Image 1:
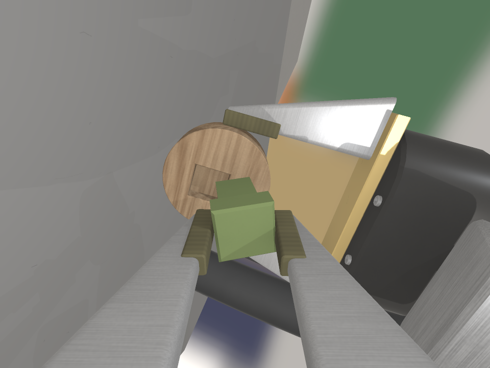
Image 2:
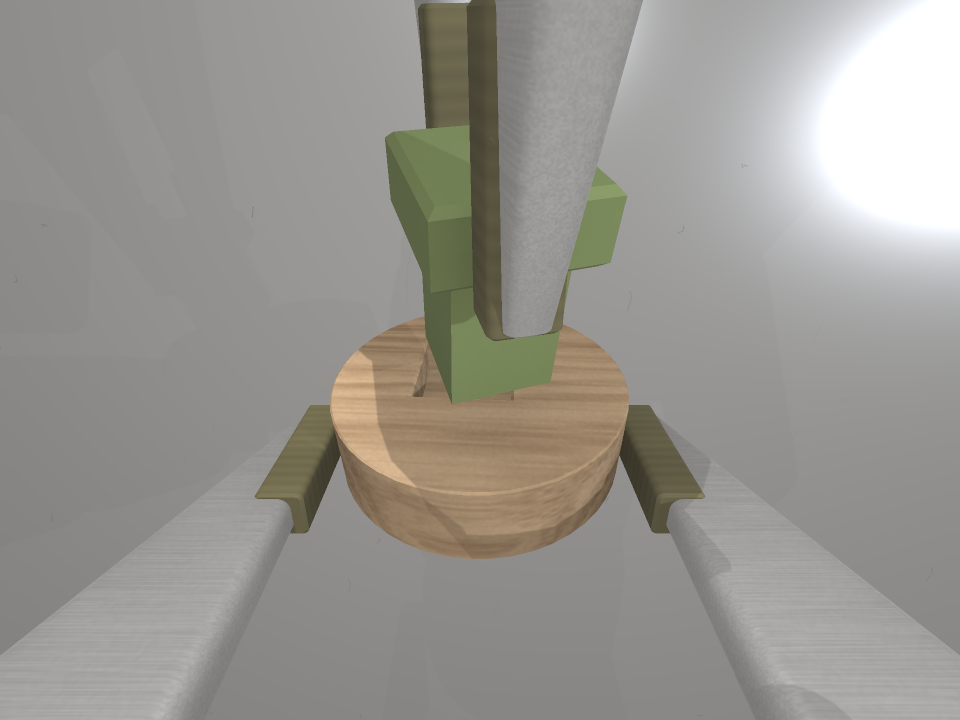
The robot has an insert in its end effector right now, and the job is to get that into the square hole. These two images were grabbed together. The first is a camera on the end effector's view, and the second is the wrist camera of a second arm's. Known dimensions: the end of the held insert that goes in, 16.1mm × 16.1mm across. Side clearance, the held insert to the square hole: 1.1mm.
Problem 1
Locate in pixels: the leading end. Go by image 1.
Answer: (234, 194)
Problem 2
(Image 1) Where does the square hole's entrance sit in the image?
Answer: (208, 185)
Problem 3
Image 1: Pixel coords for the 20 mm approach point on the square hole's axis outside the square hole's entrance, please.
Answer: (202, 204)
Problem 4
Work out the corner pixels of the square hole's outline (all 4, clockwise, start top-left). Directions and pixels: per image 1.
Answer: (195, 164), (230, 175), (220, 205), (187, 195)
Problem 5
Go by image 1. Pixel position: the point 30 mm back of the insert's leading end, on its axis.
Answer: (244, 229)
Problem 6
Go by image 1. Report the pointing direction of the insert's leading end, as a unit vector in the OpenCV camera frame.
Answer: [-0.17, -0.40, 0.90]
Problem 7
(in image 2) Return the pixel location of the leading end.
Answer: (485, 358)
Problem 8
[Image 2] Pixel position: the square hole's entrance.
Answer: (465, 367)
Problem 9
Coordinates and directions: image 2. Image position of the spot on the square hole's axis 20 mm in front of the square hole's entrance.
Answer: (462, 275)
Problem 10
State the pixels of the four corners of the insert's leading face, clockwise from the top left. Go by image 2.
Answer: (425, 335), (513, 319), (550, 382), (451, 404)
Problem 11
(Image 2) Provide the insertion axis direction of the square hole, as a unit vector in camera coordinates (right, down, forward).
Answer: [0.01, 0.82, 0.57]
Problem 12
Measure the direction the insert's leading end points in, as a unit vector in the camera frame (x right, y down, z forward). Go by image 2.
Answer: [-0.03, 0.72, 0.70]
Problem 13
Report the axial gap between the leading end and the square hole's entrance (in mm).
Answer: 11.5 mm
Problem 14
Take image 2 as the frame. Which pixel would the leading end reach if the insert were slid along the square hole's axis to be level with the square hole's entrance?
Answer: (485, 411)
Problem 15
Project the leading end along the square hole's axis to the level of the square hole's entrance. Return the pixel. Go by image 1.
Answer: (235, 184)
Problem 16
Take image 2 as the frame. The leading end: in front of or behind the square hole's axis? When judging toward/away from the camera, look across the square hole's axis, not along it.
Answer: In front
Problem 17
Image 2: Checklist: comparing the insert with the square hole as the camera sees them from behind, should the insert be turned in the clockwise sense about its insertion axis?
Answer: Yes
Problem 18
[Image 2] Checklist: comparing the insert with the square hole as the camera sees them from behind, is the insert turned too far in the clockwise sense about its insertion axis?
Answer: No
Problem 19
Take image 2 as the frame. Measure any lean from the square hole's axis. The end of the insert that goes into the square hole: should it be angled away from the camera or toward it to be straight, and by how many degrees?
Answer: Toward the camera, 9.4°
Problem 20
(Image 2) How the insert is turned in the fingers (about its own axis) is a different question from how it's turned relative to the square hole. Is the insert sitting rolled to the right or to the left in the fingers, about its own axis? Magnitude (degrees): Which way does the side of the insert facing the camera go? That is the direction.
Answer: Right, 5.5°
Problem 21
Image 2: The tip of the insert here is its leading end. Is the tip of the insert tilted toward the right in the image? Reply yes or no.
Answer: no
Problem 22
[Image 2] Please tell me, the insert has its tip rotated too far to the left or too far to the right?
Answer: Too far to the left.
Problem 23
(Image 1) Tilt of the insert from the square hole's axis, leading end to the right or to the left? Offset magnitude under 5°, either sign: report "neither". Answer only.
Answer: Left
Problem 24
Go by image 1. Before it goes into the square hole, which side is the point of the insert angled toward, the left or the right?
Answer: It's angled toward the left.
